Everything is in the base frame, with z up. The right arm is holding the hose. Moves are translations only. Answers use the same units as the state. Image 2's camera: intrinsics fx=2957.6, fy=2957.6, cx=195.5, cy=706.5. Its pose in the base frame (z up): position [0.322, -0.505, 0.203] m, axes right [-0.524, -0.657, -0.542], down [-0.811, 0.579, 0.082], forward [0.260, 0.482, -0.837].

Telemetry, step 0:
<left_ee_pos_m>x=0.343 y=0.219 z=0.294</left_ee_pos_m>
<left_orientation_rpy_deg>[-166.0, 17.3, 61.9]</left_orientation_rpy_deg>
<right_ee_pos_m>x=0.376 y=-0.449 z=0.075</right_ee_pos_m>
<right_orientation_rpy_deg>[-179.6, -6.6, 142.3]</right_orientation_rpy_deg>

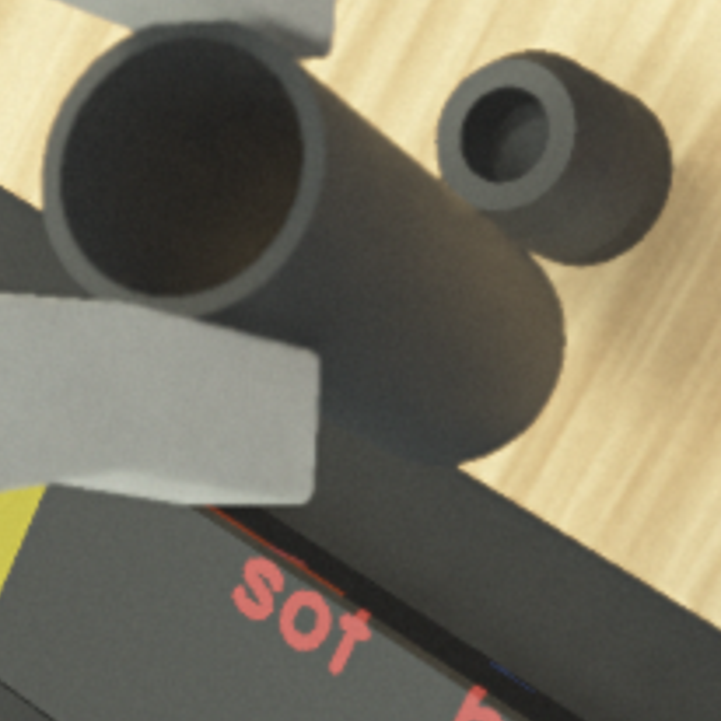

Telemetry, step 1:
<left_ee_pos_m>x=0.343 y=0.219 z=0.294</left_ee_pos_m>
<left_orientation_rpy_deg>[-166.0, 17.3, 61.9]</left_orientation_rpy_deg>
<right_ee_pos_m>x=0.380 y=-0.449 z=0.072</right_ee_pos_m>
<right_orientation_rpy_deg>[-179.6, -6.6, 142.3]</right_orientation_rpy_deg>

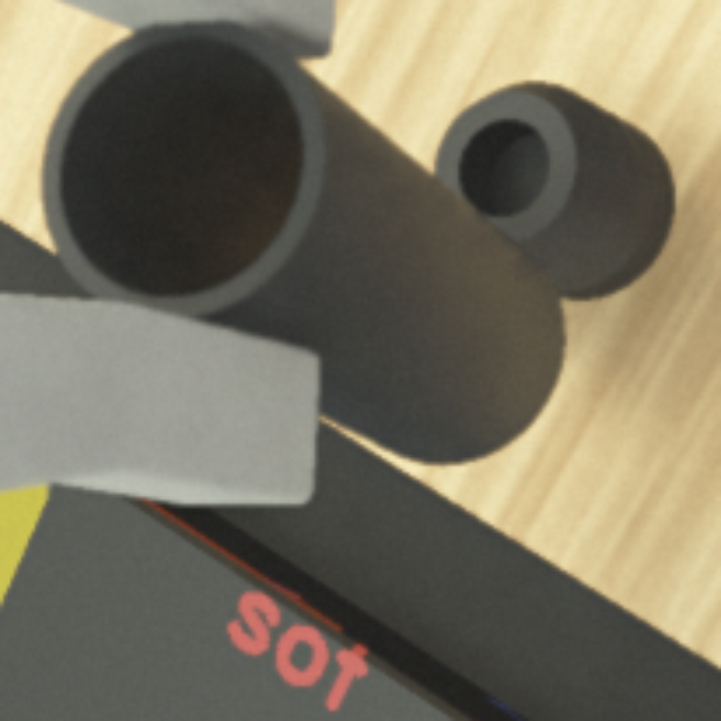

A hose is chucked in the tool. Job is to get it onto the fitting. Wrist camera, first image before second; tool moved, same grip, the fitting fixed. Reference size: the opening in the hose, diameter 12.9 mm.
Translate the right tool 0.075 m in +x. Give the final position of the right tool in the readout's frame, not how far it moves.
x=0.455 y=-0.449 z=0.072
